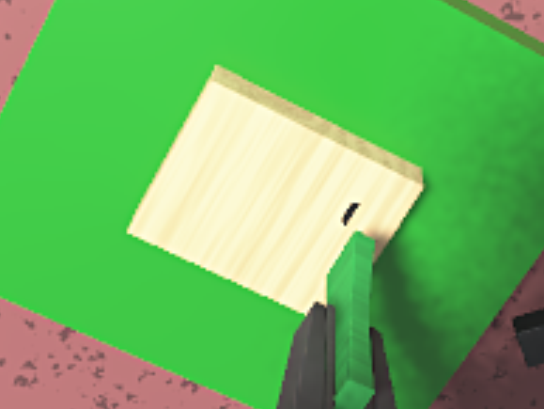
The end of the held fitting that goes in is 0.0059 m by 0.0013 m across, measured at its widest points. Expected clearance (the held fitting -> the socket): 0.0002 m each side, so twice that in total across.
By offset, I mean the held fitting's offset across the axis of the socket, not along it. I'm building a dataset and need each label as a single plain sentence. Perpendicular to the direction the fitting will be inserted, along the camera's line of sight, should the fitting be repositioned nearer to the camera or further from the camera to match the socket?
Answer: It should be repositioned further from the camera.
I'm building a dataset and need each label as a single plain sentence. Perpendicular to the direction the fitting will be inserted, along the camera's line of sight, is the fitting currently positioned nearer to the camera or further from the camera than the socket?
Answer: It is positioned nearer to the camera.
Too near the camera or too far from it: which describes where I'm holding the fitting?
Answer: Too near the camera.
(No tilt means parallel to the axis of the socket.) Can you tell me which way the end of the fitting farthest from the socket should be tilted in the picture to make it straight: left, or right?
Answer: Right
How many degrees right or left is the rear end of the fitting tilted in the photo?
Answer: 2° left.
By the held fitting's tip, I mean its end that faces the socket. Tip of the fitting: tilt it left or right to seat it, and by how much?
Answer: Left by 2°
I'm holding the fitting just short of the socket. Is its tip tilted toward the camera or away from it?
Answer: Away from the camera.
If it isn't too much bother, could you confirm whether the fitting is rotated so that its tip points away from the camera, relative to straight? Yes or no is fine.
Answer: Yes
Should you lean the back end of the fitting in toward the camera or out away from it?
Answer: away
